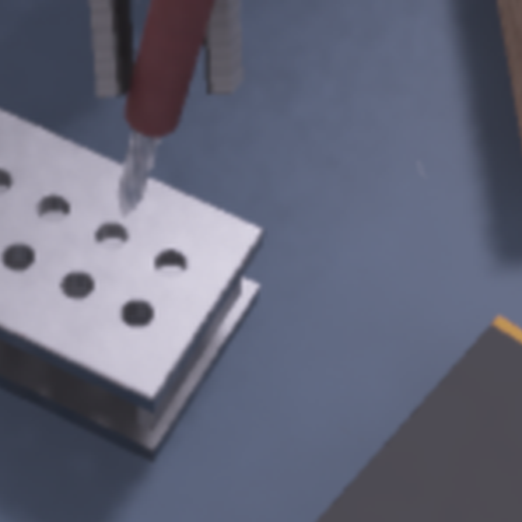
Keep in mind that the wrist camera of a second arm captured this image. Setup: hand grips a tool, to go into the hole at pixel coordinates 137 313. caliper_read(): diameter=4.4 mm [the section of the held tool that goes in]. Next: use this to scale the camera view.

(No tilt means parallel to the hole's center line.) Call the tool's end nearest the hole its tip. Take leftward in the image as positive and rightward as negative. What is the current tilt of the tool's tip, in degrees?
10°
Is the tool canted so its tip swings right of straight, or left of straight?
Left
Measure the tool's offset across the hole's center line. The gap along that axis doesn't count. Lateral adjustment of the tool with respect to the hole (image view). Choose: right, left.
Right
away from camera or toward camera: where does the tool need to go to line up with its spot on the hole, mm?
toward camera, 5 mm
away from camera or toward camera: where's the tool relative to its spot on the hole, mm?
away from camera, 5 mm
